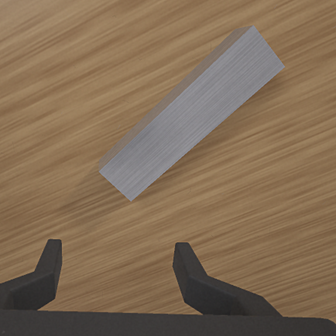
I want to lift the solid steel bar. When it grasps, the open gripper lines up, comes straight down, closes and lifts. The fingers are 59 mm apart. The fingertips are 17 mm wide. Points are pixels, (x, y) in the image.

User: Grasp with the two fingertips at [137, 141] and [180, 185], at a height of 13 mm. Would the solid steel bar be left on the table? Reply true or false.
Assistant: true
